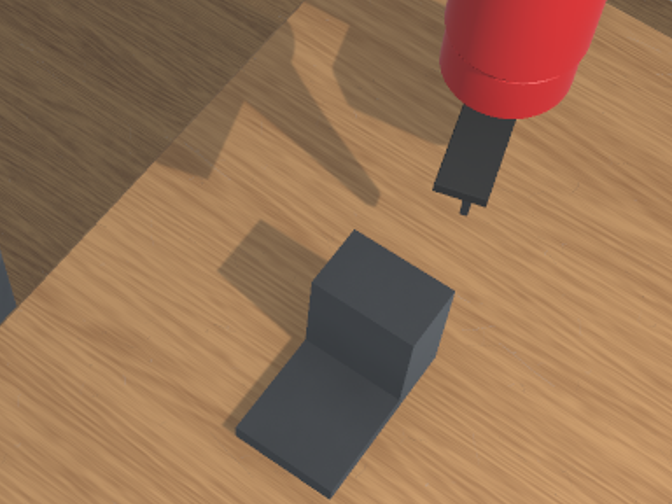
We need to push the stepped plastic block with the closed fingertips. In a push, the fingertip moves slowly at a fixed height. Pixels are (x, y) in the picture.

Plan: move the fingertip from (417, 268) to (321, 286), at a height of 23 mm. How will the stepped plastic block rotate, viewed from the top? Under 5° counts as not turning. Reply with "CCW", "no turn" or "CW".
CCW
